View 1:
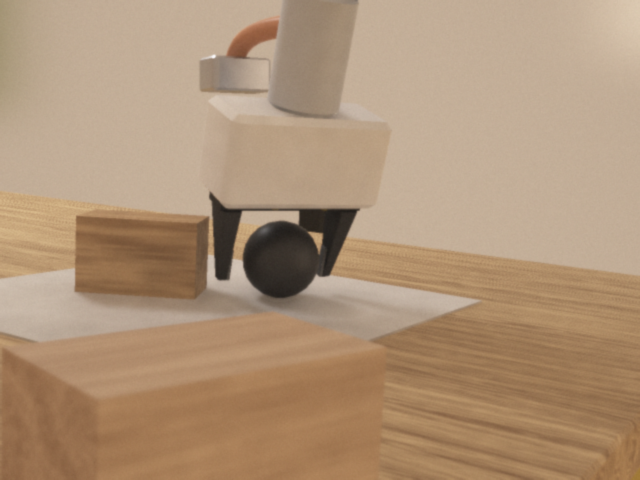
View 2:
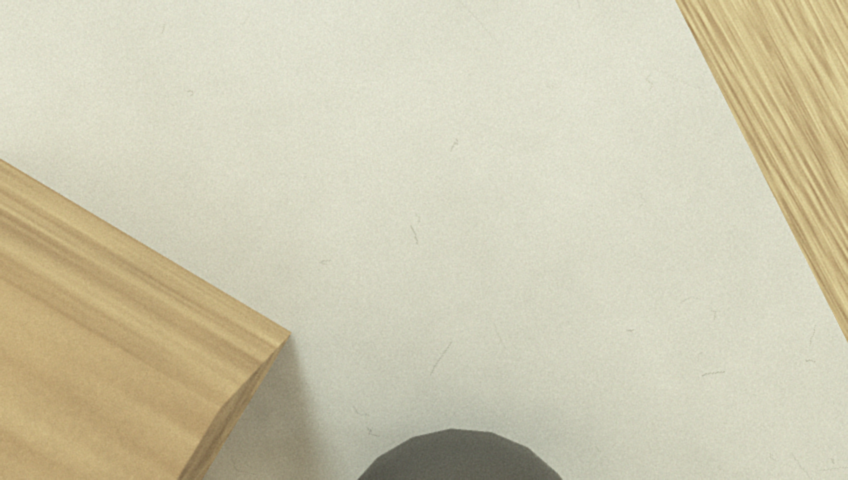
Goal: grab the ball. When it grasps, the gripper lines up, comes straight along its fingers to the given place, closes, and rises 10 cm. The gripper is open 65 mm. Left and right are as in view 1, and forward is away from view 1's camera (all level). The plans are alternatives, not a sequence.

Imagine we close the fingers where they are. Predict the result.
It's held firmly, and lifts cleanly.

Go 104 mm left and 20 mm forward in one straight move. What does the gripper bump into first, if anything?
The ball

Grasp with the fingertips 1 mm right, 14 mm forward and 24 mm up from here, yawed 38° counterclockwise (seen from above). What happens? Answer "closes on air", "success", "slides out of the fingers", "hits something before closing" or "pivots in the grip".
hits something before closing

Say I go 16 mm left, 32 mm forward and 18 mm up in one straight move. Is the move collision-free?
No.

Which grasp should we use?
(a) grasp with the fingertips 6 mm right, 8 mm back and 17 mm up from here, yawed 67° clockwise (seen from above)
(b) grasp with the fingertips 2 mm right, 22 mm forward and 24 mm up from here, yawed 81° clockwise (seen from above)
(a)
